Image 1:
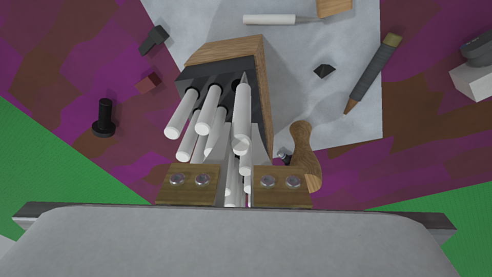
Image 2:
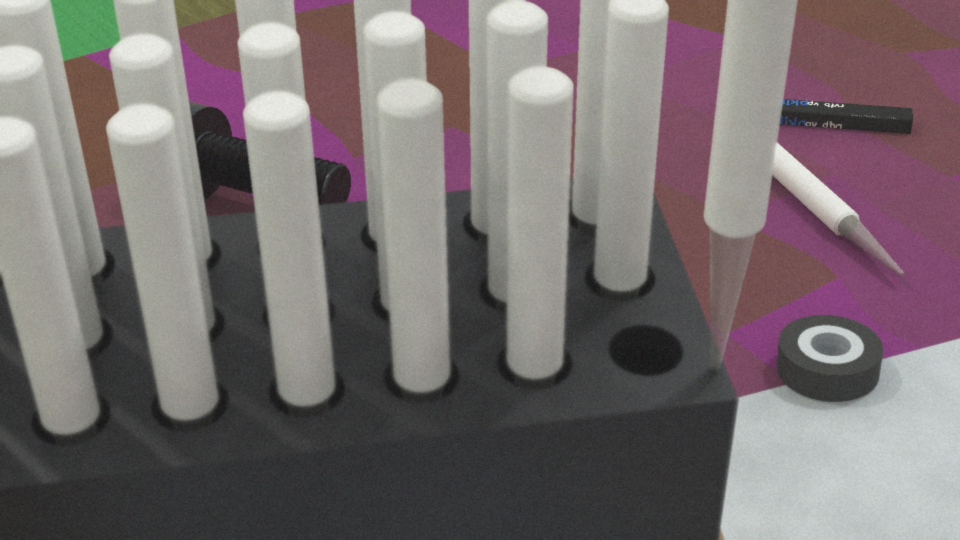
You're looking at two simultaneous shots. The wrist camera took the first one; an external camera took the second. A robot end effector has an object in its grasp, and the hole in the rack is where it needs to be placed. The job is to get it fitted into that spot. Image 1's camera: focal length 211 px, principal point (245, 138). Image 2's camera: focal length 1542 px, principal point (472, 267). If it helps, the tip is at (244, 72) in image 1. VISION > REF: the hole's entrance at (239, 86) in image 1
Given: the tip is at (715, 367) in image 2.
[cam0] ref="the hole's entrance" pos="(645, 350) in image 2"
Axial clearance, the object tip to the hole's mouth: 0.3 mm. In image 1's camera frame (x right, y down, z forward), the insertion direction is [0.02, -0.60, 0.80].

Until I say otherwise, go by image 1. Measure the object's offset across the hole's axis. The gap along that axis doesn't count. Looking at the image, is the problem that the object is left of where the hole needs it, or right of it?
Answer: It's right of it.

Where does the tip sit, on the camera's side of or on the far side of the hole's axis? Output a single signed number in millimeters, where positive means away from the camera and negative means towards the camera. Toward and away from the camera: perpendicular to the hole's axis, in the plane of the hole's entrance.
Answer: -13.4

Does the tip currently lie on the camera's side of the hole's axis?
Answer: Yes

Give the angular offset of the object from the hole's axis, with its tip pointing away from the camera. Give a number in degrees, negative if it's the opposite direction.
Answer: 0

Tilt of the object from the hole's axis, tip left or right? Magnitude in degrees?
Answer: 0°
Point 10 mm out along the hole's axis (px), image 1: (238, 91)
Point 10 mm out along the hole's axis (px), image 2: (649, 311)
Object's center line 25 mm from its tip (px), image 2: (728, 268)
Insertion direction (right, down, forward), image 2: [0.01, 0.77, 0.64]
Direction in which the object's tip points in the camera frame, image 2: [0.01, 0.76, 0.65]
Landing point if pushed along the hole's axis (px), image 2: (715, 368)
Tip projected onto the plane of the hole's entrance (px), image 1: (244, 72)
